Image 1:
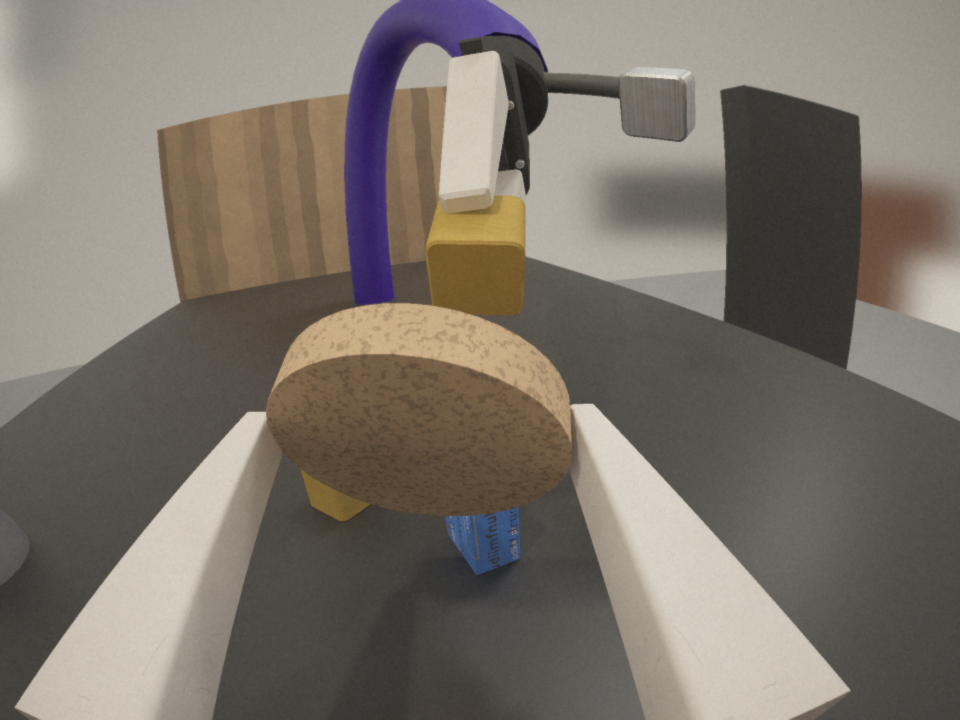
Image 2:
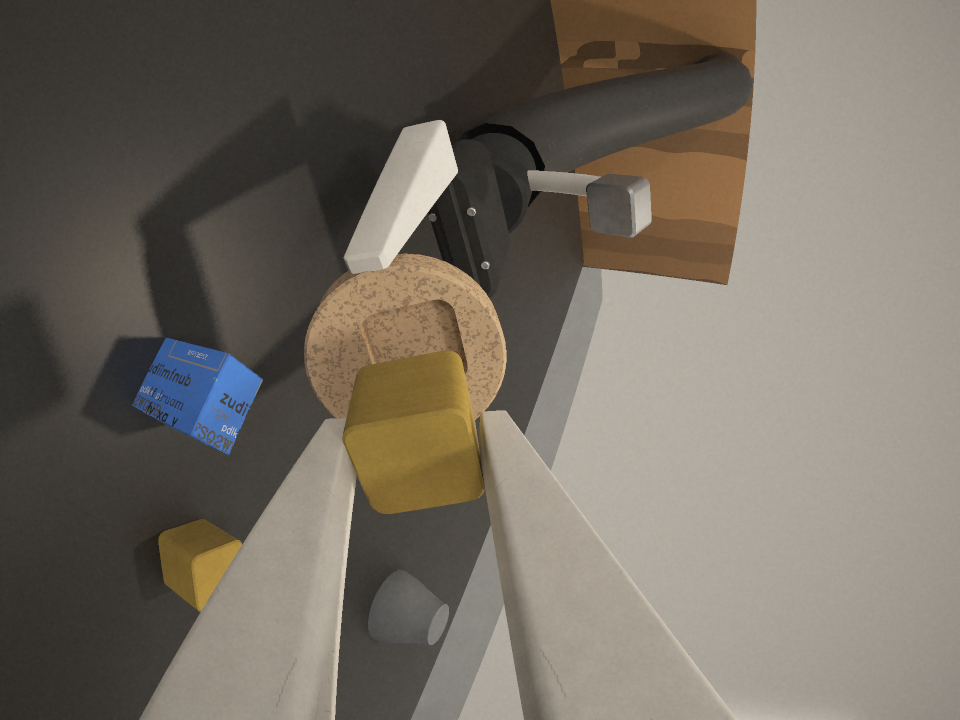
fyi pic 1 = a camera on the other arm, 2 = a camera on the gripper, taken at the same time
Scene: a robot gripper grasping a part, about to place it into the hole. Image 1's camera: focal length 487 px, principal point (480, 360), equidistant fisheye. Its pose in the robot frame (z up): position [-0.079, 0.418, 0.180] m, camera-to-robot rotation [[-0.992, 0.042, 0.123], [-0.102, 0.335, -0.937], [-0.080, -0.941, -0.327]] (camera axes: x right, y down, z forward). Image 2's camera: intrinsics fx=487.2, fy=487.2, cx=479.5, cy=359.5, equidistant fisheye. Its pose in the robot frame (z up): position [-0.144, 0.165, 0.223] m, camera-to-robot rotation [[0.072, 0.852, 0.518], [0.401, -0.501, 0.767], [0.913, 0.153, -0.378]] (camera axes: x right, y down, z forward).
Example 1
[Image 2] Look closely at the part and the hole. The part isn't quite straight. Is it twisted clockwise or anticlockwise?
clockwise
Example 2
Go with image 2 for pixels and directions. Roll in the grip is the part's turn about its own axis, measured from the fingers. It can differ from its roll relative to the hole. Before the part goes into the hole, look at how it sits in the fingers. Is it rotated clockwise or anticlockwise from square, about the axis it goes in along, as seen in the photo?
It's rotated anticlockwise from square.
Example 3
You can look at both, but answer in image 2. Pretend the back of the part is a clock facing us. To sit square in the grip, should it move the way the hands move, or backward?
It should move the way the hands move, 9.8°.
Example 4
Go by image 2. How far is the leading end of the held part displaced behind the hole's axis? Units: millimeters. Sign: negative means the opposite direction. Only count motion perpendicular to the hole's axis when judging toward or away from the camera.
-6
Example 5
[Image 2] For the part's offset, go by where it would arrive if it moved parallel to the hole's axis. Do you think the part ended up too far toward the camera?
Yes
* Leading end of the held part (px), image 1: (475, 281)
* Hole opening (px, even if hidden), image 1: (443, 395)
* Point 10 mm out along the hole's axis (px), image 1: (447, 366)
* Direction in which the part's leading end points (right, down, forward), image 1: [-0.07, 0.75, -0.65]
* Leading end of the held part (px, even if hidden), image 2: (417, 401)
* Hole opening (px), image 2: (415, 349)
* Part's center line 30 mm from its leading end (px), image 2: (416, 468)
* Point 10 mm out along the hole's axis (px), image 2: (415, 361)
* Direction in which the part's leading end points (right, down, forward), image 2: [-0.09, -0.49, 0.87]
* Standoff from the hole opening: 44 mm
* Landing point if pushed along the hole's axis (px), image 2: (418, 335)
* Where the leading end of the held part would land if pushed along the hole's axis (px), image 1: (462, 390)
